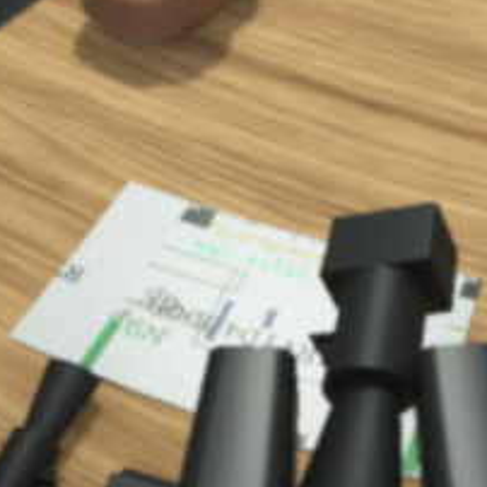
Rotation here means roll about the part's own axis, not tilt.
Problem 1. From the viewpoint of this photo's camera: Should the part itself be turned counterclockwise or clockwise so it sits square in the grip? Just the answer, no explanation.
clockwise
